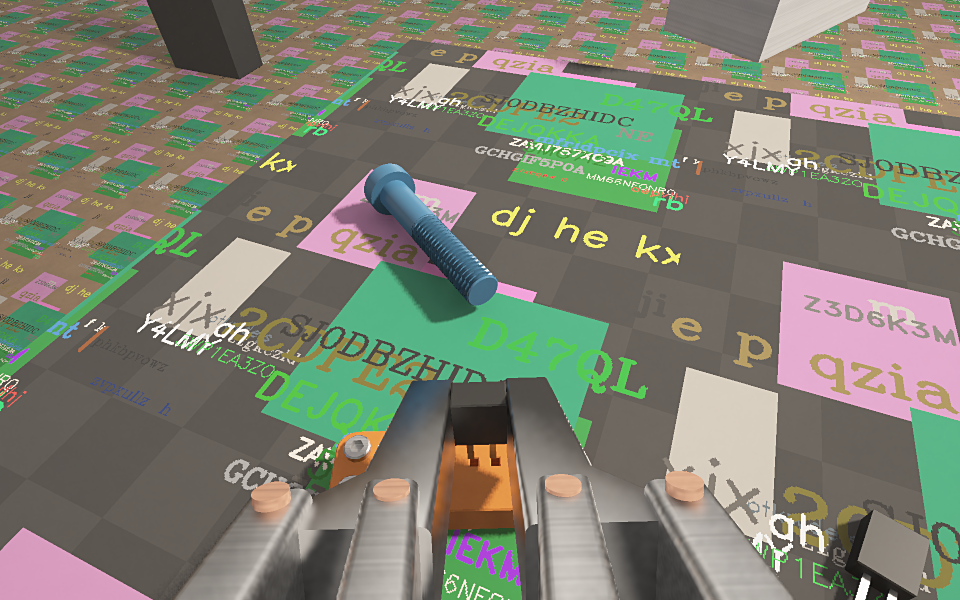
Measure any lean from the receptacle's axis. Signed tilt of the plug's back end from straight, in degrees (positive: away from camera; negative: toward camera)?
+3°
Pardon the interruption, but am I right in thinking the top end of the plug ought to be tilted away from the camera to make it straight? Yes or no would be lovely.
No
